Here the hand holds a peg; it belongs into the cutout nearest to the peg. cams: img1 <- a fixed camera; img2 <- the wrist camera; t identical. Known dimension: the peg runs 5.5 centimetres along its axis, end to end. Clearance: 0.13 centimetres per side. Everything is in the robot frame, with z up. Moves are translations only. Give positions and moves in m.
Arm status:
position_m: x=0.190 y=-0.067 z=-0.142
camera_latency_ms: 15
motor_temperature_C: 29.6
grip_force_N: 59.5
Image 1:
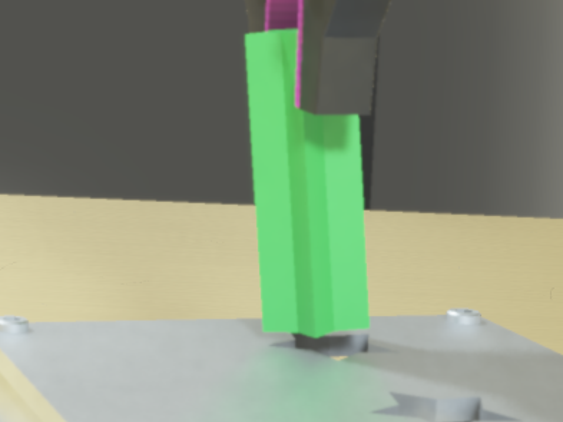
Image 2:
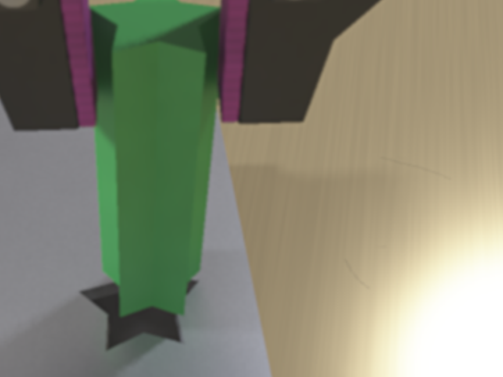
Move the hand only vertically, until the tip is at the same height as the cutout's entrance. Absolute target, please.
x=0.190 y=-0.067 z=-0.145
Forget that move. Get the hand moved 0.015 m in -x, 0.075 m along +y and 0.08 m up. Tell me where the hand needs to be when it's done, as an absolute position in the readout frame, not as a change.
x=0.175 y=0.008 z=-0.062
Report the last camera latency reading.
15 ms
